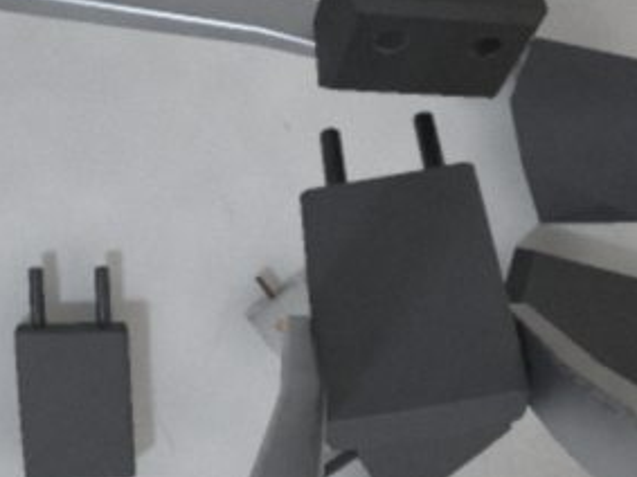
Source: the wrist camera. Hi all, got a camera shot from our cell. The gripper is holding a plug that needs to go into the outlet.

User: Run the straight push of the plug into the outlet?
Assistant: Not yet. Tilt the plug's tail end 3° left and 8° farther from the camera, pivoting on its tip. Turn it 19° clockwise, as seen from its tail end. Move the plug 14.5 mm right and 17.9 mm closer to the camera. Then guide it straight in.

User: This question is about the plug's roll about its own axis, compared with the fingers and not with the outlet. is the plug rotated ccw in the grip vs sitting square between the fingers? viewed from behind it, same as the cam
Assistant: yes

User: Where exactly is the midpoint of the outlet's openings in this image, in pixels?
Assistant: (439, 45)

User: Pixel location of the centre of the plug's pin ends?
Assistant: (376, 124)

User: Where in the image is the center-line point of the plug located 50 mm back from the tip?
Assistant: (415, 350)

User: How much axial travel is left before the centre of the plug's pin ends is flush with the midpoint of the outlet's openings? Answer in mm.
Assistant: 3.9 mm

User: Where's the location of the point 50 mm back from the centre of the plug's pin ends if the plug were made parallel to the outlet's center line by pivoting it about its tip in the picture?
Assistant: (401, 366)
